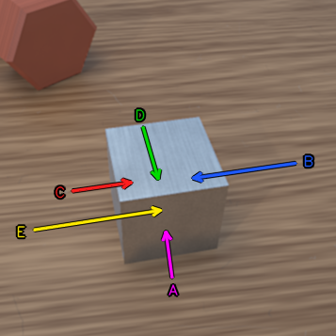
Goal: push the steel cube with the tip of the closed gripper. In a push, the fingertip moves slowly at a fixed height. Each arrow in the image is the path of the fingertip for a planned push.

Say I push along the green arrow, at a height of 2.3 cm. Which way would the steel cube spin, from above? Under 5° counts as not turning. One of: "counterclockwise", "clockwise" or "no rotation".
no rotation
